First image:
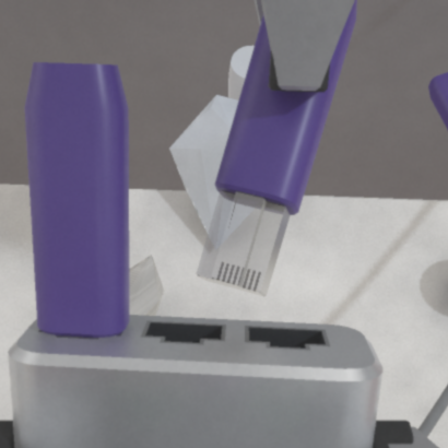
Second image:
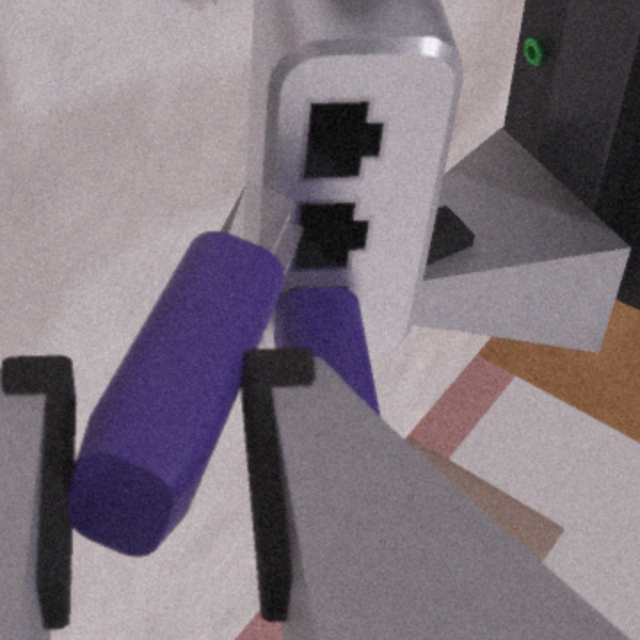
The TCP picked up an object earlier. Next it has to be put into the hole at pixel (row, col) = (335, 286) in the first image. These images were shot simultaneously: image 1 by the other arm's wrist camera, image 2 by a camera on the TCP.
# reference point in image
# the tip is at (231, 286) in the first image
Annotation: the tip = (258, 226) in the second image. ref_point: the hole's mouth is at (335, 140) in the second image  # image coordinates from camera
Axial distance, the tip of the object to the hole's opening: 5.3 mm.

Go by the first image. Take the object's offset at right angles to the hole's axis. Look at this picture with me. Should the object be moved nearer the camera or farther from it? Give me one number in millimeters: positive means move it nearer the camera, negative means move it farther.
+9 mm
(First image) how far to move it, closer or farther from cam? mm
closer, 9 mm
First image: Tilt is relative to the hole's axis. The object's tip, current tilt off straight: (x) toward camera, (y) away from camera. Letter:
x
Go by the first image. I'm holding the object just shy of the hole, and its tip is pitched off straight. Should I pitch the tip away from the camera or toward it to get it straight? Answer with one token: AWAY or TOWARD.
AWAY
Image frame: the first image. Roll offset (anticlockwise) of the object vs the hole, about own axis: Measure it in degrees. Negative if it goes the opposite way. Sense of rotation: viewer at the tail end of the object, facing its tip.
-14
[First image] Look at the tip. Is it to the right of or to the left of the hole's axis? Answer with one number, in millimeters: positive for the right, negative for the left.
-10
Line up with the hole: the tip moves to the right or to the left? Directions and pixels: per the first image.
right
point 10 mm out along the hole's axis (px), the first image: (291, 276)
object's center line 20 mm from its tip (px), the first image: (264, 173)
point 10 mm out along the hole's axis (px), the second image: (346, 193)
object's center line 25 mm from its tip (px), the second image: (206, 331)
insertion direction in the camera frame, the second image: [-0.03, -0.73, 0.69]
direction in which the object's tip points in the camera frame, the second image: [0.30, -0.52, 0.80]
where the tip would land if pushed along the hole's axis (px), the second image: (255, 198)
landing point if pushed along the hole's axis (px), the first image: (229, 315)
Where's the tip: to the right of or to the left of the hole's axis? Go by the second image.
left
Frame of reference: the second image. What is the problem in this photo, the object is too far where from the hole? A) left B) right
A
